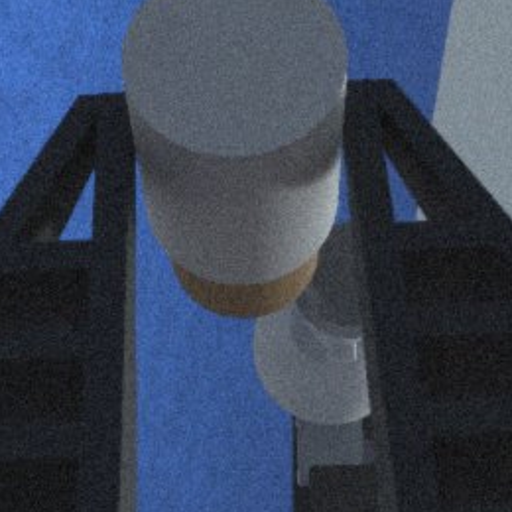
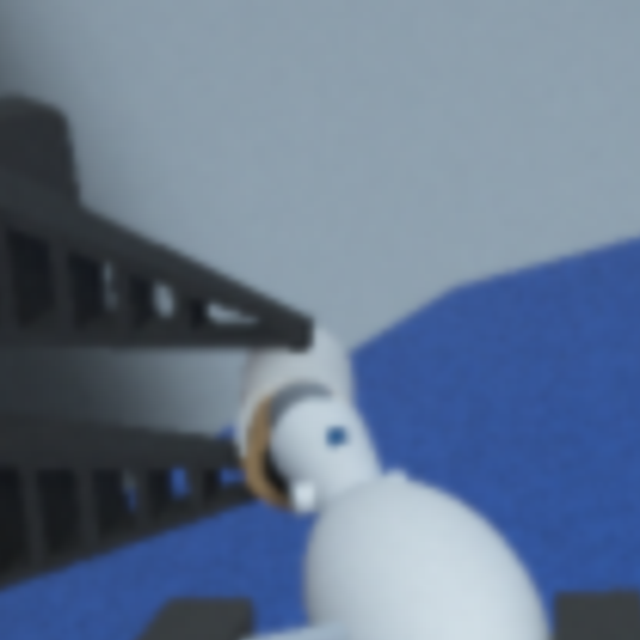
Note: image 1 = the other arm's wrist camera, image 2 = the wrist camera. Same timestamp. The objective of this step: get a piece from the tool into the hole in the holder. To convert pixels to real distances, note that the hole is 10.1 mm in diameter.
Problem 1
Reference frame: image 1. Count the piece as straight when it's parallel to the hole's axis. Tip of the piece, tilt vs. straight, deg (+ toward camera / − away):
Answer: 12°
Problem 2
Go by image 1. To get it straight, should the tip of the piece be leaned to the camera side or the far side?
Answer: Lean it 12° to the far side.
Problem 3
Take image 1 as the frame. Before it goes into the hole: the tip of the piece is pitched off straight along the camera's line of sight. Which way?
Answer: Toward the lens
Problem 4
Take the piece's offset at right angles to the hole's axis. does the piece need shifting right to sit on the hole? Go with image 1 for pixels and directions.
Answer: no
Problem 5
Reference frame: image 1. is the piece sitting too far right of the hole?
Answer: yes
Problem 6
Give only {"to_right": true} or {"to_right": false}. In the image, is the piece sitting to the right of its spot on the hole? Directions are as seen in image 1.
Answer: {"to_right": true}
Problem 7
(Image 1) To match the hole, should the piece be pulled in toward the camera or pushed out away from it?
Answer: Pulled in
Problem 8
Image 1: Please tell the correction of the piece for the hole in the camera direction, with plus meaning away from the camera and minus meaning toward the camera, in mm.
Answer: -2.0 mm
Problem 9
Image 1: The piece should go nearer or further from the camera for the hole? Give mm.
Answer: Nearer, 2.0 mm.
